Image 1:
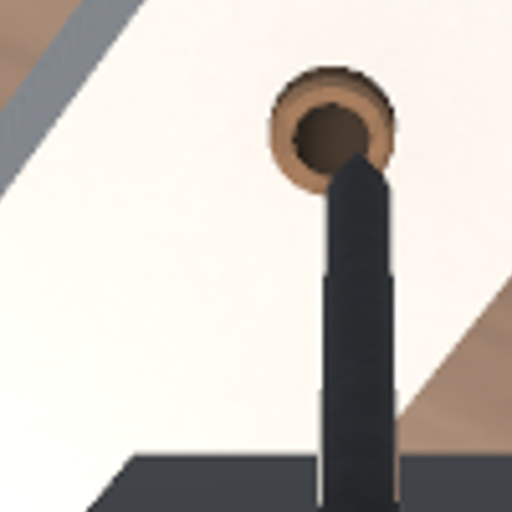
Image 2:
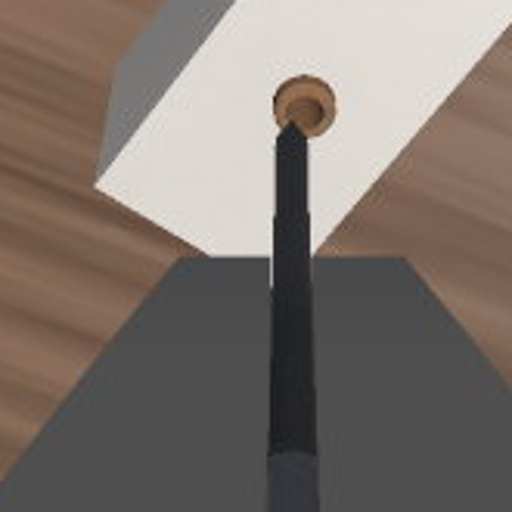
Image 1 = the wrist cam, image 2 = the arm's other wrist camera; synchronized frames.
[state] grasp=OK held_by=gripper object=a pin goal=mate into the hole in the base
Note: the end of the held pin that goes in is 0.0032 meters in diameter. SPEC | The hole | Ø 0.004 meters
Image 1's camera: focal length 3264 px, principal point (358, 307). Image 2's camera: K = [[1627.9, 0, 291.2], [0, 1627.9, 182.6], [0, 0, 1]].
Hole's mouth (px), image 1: (331, 140)
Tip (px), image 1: (358, 155)
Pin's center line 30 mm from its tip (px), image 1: (358, 433)
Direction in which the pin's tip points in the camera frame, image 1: [0.00, -0.44, 0.90]
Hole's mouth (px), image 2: (304, 113)
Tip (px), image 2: (291, 122)
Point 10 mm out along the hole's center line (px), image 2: (307, 160)
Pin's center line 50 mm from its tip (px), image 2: (291, 392)
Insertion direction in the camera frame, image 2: [-0.02, -0.50, 0.87]
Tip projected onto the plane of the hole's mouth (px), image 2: (291, 112)
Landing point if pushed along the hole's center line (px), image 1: (359, 141)
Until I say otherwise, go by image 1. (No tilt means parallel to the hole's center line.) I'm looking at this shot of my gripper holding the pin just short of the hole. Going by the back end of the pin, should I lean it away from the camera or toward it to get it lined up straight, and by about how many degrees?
Toward the camera, 4°
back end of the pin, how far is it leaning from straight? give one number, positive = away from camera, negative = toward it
+4°
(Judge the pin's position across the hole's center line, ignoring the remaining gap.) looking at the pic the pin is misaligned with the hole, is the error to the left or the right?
to the right
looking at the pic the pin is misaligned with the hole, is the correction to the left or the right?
to the left
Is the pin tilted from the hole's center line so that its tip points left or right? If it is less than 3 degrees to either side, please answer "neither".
neither
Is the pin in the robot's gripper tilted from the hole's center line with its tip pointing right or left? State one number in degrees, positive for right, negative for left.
-1
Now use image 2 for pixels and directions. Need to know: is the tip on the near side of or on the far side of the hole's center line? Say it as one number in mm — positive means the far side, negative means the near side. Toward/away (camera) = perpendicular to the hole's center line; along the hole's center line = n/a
-0.1
